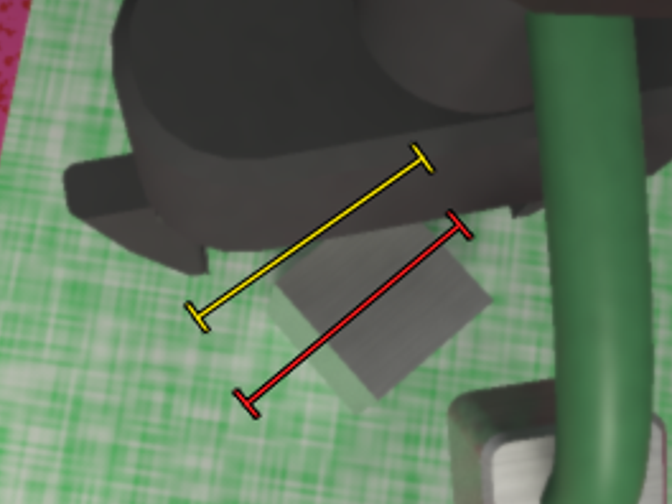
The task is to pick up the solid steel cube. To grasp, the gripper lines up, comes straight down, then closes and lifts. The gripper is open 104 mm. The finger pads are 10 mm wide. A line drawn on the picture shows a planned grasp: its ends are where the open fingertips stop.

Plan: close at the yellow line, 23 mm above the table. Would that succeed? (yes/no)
no
